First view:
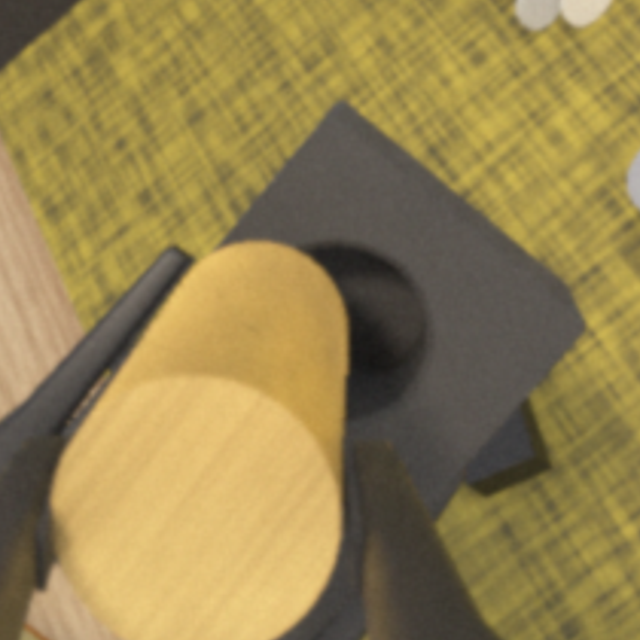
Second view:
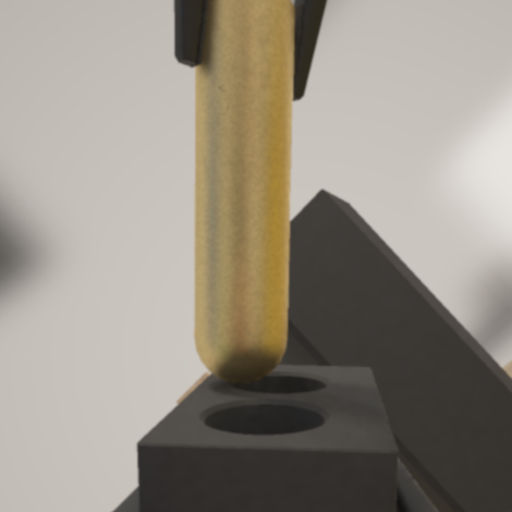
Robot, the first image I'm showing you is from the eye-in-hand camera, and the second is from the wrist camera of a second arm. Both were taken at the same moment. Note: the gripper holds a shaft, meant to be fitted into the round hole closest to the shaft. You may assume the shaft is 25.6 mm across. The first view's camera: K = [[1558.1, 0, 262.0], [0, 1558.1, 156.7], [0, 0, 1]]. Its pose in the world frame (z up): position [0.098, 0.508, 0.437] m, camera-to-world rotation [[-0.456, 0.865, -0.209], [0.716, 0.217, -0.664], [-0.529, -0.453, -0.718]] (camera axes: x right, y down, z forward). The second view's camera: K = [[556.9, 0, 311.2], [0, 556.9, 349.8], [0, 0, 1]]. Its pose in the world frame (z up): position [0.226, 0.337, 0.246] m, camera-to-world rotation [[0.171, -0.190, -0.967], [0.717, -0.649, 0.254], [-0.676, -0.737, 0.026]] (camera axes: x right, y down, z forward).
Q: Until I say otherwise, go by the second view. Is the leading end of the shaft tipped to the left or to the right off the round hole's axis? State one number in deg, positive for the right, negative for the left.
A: -1

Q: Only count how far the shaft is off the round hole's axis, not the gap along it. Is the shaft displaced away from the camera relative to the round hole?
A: No

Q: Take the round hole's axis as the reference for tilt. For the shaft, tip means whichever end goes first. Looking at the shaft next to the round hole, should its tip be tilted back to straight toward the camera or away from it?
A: Its tip should be tilted back away from the camera.

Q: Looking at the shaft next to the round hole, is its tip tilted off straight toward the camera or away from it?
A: Its tip is tilted off toward the camera.
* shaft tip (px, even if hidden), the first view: (262, 314)
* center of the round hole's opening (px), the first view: (336, 335)
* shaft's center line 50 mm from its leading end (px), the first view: (237, 390)
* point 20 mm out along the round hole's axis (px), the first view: (329, 368)
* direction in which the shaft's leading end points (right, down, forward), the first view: [0.06, -0.08, 0.99]
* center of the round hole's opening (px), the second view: (280, 381)
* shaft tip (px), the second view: (240, 381)
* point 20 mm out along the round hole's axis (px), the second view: (280, 312)
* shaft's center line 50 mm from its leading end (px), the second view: (243, 199)
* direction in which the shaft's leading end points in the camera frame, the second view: [-0.03, 0.99, 0.12]
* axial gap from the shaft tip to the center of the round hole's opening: 0.6 mm
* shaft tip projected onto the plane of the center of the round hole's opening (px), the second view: (240, 384)
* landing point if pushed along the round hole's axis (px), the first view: (263, 313)

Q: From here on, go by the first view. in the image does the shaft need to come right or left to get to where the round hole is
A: right

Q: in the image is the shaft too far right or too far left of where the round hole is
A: too far left

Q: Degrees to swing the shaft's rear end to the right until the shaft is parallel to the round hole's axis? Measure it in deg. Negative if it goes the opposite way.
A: -2

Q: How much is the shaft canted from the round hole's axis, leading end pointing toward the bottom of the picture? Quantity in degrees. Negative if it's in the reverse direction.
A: +2

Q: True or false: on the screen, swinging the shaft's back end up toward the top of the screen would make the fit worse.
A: True
